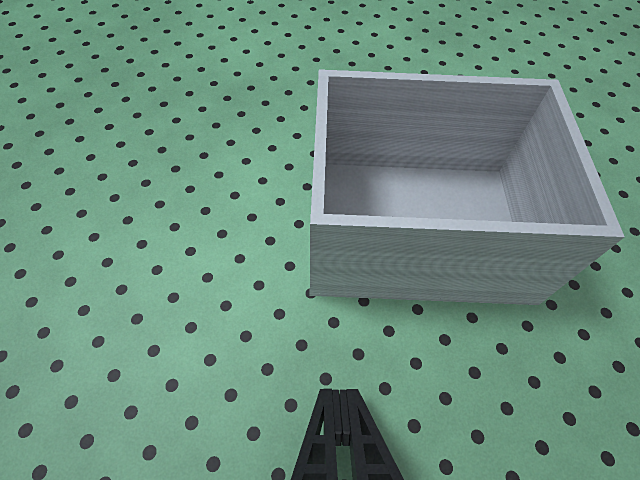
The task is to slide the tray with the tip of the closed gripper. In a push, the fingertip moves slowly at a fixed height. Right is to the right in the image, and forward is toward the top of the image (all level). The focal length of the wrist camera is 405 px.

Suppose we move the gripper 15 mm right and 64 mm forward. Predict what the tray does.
It slides, and turns clockwise by about 10° (seen from above).
